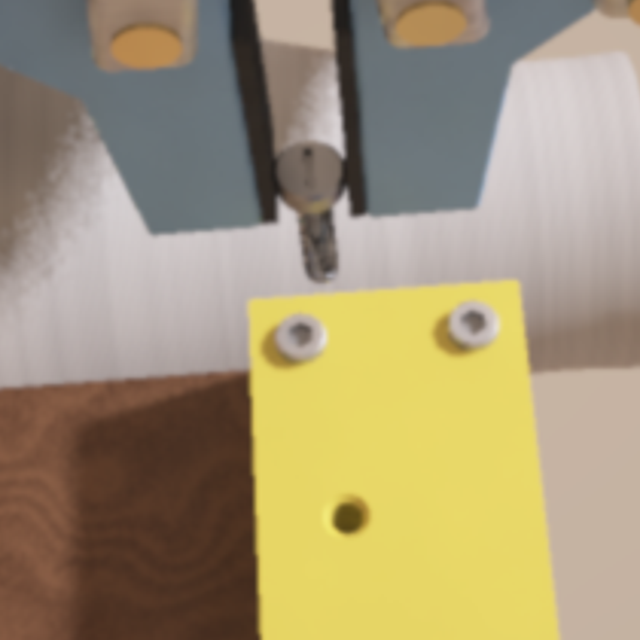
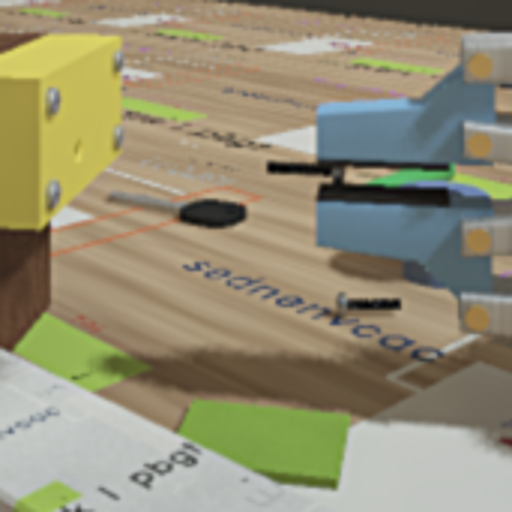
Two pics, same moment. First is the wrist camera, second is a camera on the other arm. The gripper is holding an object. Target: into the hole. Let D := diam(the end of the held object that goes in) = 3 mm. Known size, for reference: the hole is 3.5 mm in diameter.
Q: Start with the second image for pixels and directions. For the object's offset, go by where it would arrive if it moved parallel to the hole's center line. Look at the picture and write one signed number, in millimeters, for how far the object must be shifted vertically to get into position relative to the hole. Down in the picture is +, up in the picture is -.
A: -1.5 mm

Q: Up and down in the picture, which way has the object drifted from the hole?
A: Down
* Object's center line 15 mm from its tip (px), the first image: x=310, y=175

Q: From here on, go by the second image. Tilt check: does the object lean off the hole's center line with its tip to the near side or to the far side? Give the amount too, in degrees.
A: Far side, 2°
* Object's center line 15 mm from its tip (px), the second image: x=339, y=171
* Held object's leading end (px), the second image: x=266, y=166

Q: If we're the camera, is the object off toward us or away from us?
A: toward us
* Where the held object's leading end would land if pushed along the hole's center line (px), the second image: x=69, y=158
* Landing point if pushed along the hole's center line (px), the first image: x=344, y=453
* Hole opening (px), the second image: x=78, y=151
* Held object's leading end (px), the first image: x=321, y=269
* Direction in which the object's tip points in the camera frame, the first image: [0.02, 0.50, 0.87]
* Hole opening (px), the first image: x=346, y=516
